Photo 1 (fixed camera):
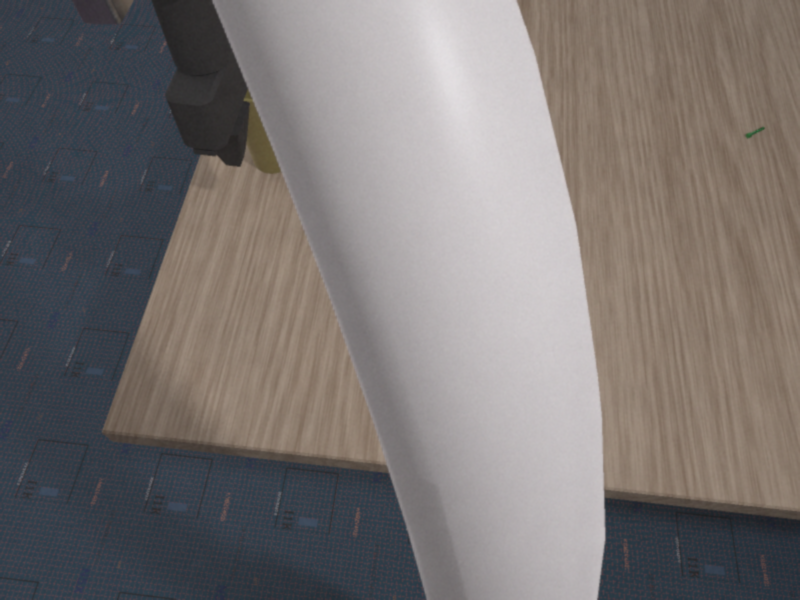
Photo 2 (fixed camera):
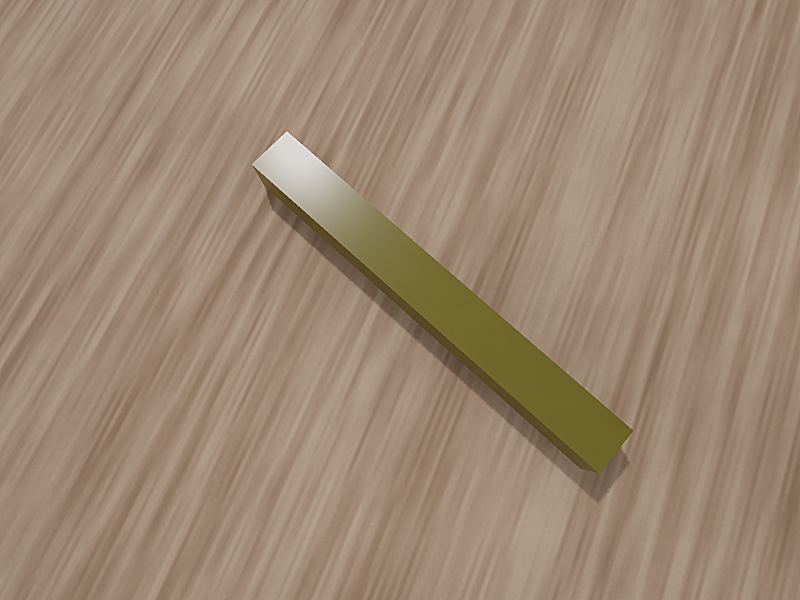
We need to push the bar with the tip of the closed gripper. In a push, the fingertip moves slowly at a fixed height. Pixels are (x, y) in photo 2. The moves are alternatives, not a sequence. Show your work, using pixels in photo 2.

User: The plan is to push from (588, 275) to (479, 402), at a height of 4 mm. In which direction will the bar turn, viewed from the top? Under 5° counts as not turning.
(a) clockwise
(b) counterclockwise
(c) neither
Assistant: Center of mass: (429, 295)
Looking along the push, its line passes 36 mm left of the center of mass.
Pushing on the left turns it clockwise.
Answer: a

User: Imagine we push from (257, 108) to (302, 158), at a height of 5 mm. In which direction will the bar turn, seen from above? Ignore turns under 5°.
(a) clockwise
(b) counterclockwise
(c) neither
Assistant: Center of mass: (429, 295)
Looking along the push, its line passes 1 mm right of the center of mass.
That leaves almost no lever to turn it.
Answer: c

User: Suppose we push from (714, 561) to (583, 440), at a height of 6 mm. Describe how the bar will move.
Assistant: Center of mass: (429, 295)
The line of the push goes through the center of mass.
That leaves almost no lever to turn it.
Answer: It slides along with almost no turn.

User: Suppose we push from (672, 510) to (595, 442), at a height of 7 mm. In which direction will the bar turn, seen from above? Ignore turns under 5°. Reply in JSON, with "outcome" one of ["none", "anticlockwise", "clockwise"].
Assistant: Center of mass: (429, 295)
The line of the push goes through the center of mass.
That leaves almost no lever to turn it.
Answer: {"outcome": "none"}

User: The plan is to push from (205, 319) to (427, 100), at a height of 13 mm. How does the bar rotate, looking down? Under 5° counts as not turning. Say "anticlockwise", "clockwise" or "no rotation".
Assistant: Center of mass: (429, 295)
Looking along the push, its line passes 48 mm left of the center of mass.
Pushing on the left turns it clockwise.
Answer: clockwise
